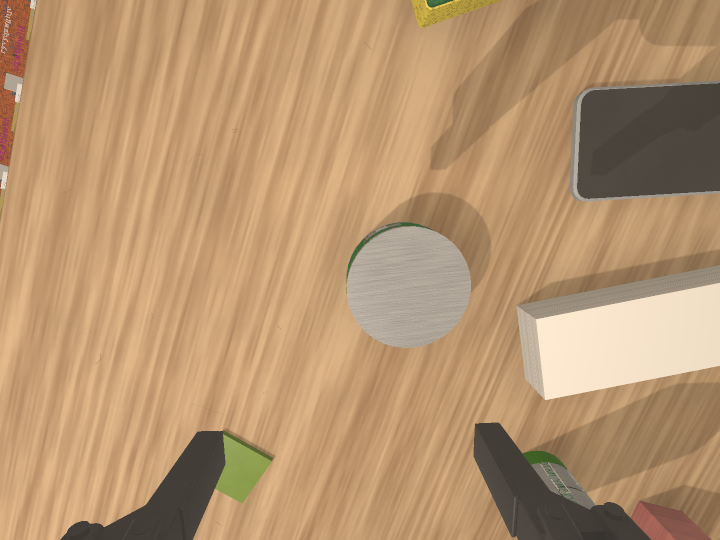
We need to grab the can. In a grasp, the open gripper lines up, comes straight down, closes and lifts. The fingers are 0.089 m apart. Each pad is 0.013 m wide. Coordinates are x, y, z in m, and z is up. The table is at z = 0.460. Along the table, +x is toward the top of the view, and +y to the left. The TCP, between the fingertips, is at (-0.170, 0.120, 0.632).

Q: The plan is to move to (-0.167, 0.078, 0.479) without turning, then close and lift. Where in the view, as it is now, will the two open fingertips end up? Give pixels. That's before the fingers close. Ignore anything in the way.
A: (343, 309) and (465, 307)

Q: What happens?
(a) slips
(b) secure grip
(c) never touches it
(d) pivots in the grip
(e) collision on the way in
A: b

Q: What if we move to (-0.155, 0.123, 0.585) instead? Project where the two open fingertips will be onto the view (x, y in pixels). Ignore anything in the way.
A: (244, 354) and (437, 350)

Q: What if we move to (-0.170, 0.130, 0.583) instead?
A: (233, 382) and (421, 377)

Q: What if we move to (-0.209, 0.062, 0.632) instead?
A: (387, 537) and (618, 528)
